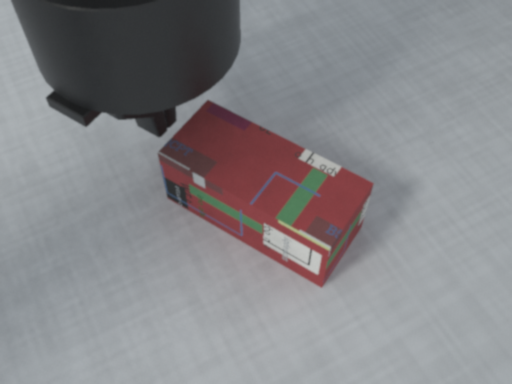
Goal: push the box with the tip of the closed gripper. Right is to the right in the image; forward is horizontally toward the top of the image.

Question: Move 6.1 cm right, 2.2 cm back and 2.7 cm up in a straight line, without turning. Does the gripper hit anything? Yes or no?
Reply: Yes
